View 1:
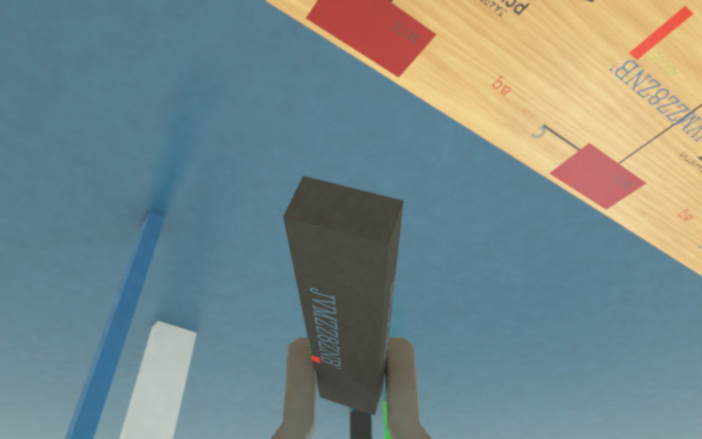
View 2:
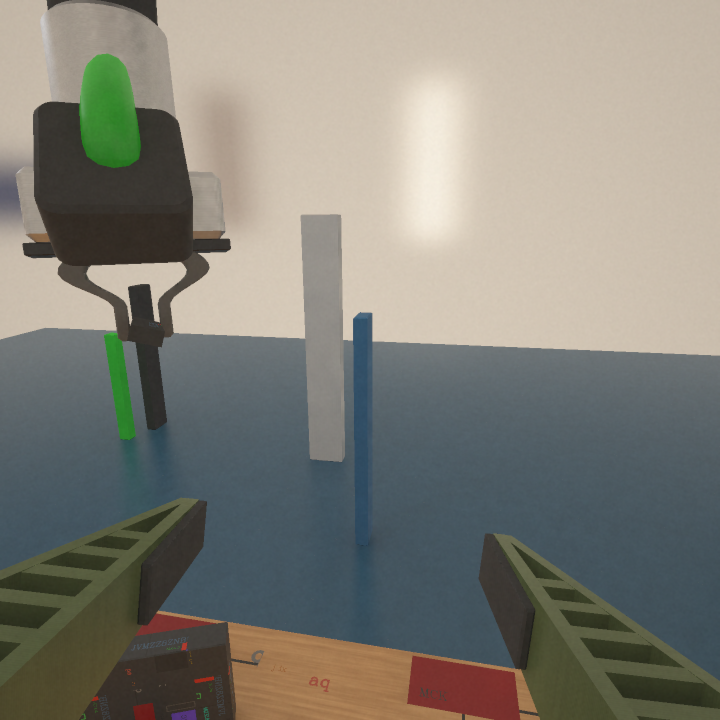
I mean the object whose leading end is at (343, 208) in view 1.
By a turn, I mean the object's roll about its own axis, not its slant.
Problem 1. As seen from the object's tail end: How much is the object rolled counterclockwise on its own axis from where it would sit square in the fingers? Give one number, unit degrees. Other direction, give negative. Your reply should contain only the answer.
18

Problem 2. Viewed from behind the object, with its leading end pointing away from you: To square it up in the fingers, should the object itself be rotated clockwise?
Yes

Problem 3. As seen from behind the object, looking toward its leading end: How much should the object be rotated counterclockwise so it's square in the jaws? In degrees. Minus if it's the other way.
-18

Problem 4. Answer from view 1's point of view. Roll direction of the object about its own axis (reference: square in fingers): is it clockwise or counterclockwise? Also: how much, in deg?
Clockwise, 18°
